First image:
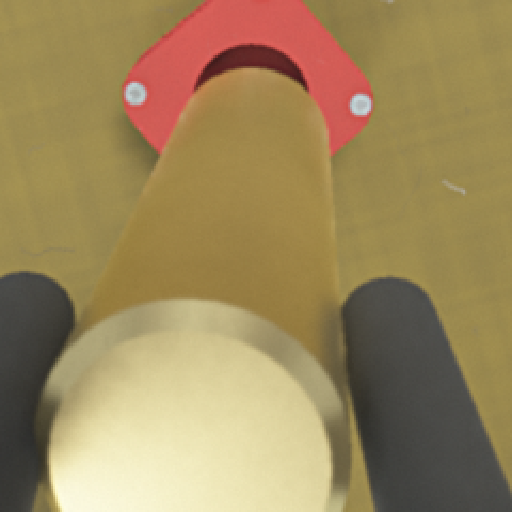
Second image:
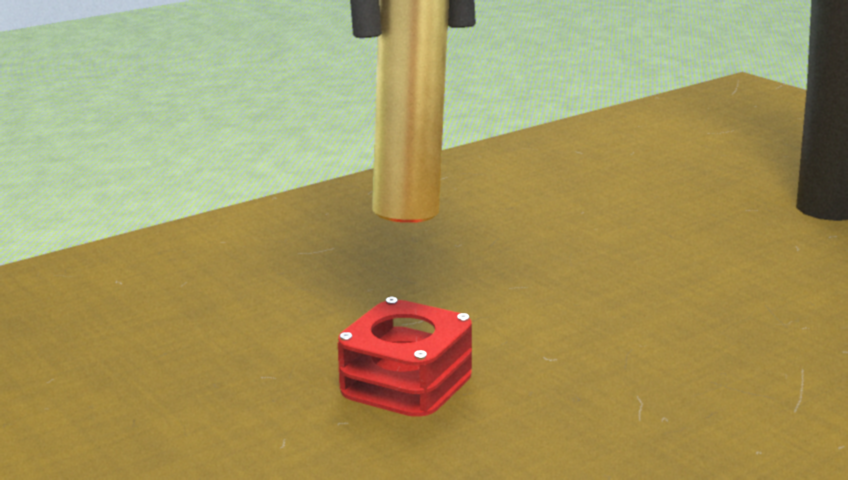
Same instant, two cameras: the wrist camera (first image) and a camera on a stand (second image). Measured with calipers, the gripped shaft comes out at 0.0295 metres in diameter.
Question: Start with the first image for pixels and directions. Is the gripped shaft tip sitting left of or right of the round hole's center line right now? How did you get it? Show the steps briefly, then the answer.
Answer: Tip at [252, 140], round hole at [251, 102]
Gap along the axis ≈ 56.5 mm
Pushed straight in, it lands at [243, 97]
Its miss has a component of 7.6 px left
Scale that way ≈ 3.99 px/mm
Offset = 7.6 / 3.99 = 1.9 mm
Answer: left

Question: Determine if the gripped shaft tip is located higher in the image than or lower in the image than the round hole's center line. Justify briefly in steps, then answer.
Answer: Tip at [252, 140], round hole at [251, 102]
Gap along the axis ≈ 56.5 mm
Pushed straight in, it lands at [243, 97]
Its miss has a component of 4.7 px up in the image
Scale that way ≈ 3.97 px/mm
Offset = 4.7 / 3.97 = 1.2 mm
Answer: higher

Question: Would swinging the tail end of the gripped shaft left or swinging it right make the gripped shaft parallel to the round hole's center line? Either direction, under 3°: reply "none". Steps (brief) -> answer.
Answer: Tip at [252, 140]
50 mm back along its center line: [234, 230]
If it were straight, that would be at [265, 204]
The difference has a component of 30.7 px left
At about 6.79 px/mm, that's 30.7 / 6.79 = 4.5 mm
Its tail end leans asin(4.5 / 50) = 5° that way, so its tip points right
Answer: right

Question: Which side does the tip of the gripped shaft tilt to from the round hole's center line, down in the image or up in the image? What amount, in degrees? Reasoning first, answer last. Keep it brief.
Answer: Tip at [252, 140]
50 mm back along its center line: [234, 230]
If it were straight, that would be at [265, 204]
The difference has a component of 26.5 px down in the image
At about 6.7 px/mm, that's 26.5 / 6.7 = 4.0 mm
Its tail end leans asin(4.0 / 50) = 5° that way, so its tip points up in the image
Answer: 5° up
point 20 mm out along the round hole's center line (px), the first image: [254, 115]
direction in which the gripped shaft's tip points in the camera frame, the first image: [0.09, -0.13, 0.99]
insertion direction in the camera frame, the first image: [0.00, -0.05, 1.00]
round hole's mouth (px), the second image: [403, 328]
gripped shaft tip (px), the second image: [405, 214]
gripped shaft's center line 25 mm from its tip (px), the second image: [407, 159]
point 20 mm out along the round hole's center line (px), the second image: [402, 288]
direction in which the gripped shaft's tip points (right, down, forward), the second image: [-0.04, 0.95, 0.30]
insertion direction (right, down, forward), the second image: [0.01, 0.92, 0.40]
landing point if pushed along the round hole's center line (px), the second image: [407, 328]
